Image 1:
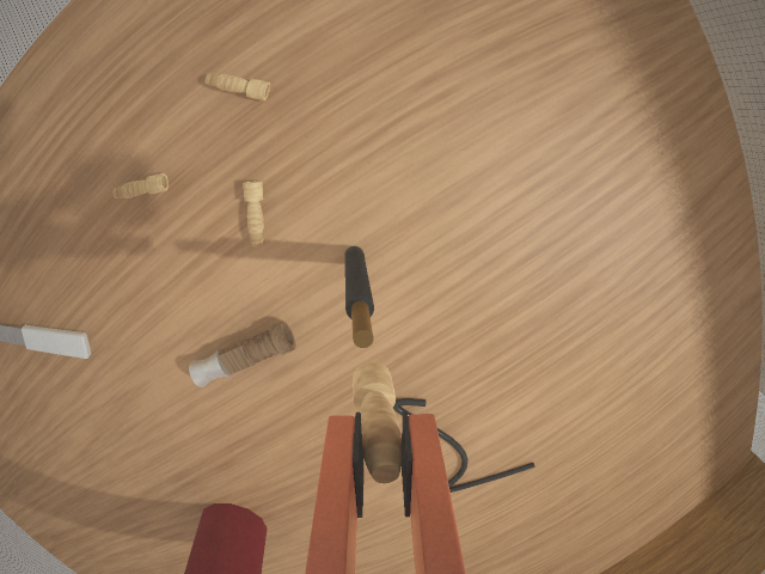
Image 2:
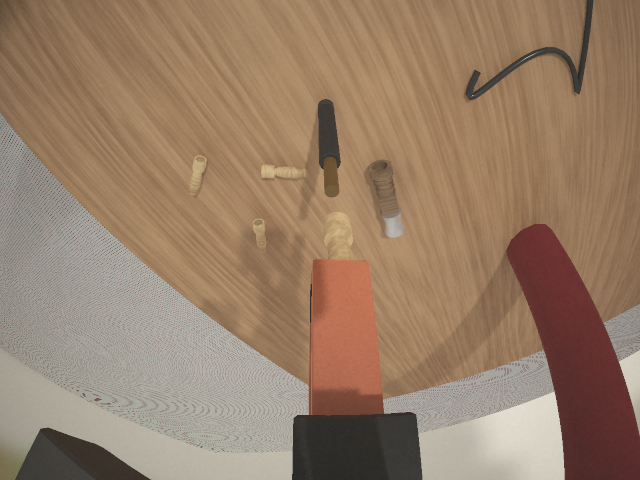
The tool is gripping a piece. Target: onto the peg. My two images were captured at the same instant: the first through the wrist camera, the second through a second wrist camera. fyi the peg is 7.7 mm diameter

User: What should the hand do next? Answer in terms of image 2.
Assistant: Shift the piece 1 mm left and 1 mm to the far side. Then push it straight on.

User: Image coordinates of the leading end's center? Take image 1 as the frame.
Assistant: (371, 378)

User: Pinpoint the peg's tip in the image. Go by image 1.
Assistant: (363, 339)

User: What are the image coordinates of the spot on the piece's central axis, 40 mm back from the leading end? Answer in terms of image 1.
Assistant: (385, 471)

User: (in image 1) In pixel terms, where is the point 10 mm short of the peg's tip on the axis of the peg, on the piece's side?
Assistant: (364, 351)

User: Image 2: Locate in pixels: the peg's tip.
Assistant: (331, 191)

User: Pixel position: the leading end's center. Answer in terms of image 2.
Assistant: (336, 222)

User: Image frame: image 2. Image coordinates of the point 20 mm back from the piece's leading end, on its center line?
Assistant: (340, 254)

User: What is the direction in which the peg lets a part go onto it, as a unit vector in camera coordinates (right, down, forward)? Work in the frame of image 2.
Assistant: [-0.01, -0.69, 0.72]

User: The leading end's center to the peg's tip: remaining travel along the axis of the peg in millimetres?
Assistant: 26 mm

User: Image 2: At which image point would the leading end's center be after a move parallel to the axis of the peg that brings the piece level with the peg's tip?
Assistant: (334, 189)

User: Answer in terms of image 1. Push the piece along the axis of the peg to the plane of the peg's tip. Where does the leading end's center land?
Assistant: (367, 341)

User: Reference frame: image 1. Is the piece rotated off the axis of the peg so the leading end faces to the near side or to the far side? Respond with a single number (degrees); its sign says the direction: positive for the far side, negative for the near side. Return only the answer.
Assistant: -1

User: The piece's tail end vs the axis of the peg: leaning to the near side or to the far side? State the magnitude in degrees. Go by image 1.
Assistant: Far side, 1°
